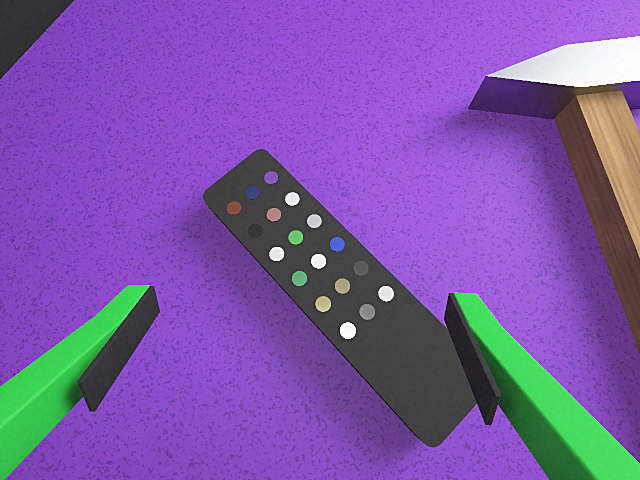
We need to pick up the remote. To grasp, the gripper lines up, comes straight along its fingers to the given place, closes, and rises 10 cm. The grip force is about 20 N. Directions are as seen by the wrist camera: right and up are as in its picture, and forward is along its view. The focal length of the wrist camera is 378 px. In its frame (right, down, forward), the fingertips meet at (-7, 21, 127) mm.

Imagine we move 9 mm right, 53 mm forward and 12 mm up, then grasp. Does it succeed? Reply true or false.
false
